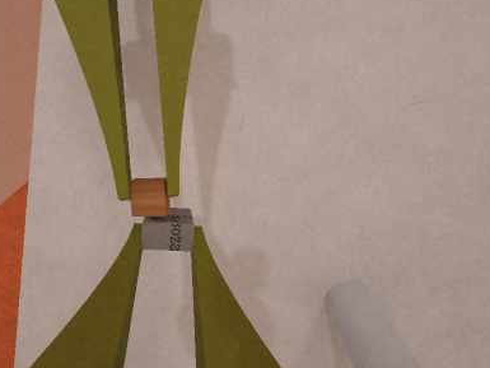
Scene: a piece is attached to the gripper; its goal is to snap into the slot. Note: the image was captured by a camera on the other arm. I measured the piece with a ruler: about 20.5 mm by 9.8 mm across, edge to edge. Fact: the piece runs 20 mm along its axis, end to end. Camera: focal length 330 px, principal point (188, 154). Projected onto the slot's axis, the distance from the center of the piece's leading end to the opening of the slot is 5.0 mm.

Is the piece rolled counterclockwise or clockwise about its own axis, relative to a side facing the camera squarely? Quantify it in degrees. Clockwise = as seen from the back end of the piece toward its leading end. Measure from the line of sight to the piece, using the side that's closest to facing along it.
clockwise, 19°
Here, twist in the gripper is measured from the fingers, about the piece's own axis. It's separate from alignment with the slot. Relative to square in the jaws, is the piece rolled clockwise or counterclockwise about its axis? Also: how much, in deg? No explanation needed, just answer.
clockwise, 14°
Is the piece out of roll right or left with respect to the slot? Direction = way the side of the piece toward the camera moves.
left
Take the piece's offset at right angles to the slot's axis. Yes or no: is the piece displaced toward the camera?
Yes
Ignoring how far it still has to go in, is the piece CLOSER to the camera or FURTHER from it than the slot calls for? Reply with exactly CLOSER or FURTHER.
CLOSER
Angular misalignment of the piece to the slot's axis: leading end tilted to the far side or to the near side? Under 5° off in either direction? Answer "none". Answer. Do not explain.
none
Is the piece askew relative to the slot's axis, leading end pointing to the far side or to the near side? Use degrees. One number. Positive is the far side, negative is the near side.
0
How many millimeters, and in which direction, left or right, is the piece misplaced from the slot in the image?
9.8 mm, left
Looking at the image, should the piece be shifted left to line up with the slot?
No
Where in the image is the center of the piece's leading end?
(151, 213)
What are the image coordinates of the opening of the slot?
(167, 218)
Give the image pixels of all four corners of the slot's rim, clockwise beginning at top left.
(151, 214), (185, 216), (185, 222), (149, 220)
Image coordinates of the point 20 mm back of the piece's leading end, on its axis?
(148, 180)
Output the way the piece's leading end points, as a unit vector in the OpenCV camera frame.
[0.07, 0.99, 0.14]
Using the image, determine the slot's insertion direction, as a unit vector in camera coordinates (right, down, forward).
[-0.06, 0.99, 0.12]
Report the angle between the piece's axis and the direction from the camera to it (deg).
72°
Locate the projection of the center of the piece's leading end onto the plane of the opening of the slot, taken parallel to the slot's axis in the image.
(151, 222)
